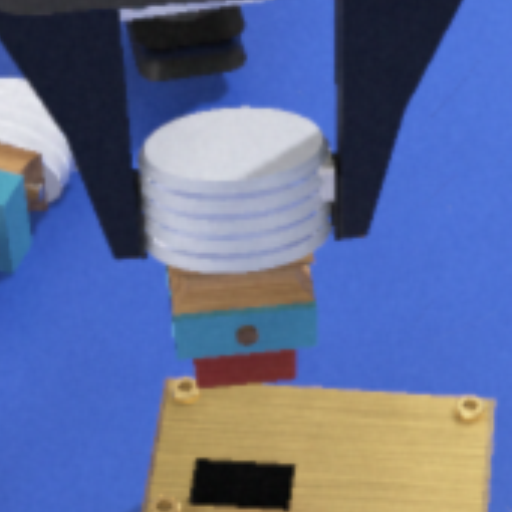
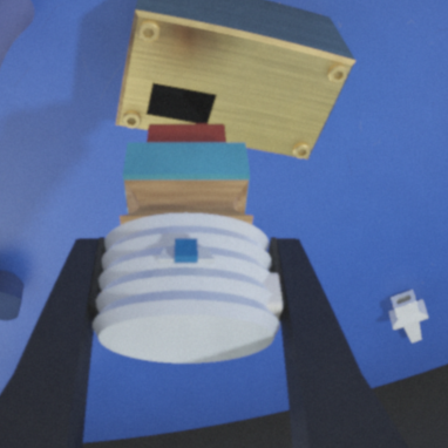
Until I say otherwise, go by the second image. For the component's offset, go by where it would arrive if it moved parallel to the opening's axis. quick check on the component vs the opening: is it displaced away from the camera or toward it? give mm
toward the camera, 8 mm
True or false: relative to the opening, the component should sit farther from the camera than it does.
True
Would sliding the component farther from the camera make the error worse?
No
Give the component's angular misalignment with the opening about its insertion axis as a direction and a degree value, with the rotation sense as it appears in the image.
anticlockwise 13 deg
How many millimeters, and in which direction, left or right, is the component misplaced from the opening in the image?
2 mm, right
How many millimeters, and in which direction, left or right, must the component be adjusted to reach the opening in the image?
2 mm, left
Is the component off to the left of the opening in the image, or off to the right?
It's off to the right.
